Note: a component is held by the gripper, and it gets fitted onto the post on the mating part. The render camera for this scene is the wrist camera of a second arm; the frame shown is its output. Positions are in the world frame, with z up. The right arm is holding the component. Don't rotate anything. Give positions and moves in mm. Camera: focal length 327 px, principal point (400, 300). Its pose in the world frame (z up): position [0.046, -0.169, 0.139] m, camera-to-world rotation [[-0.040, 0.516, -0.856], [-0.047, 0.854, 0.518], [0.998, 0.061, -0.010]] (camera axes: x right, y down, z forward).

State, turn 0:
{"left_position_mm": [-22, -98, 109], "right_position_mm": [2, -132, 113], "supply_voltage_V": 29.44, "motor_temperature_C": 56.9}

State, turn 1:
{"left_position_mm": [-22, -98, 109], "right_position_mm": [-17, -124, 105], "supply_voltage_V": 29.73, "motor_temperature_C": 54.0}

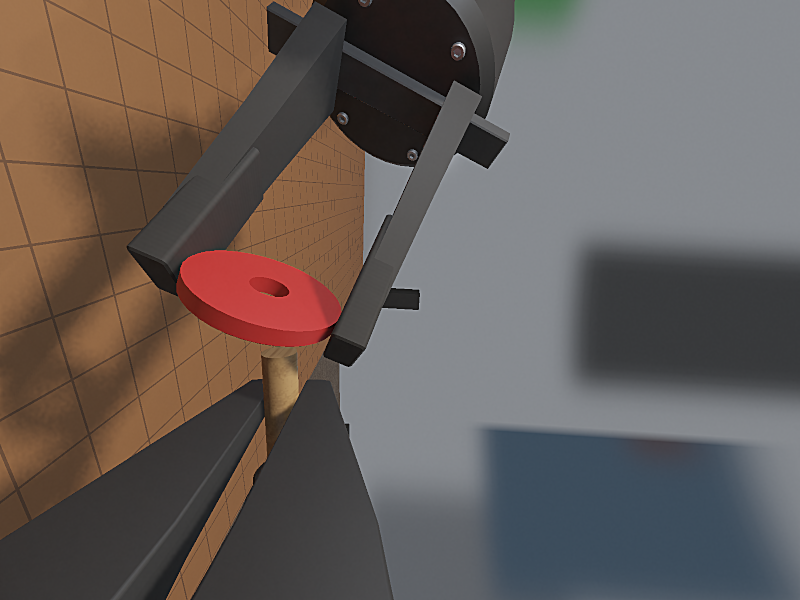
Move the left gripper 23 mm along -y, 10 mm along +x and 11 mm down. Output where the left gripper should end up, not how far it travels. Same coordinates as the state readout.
[-12, -121, 98]
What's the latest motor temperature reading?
54.0 C
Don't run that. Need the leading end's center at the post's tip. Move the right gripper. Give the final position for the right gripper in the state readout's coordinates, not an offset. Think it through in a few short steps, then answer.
Now at [-17, -124, 105]
Move by [4, 12, 3]
x: -17 + 4 = -13
y: -124 + 12 = -112
z: 105 + 3 = 108
Answer: [-13, -112, 108]
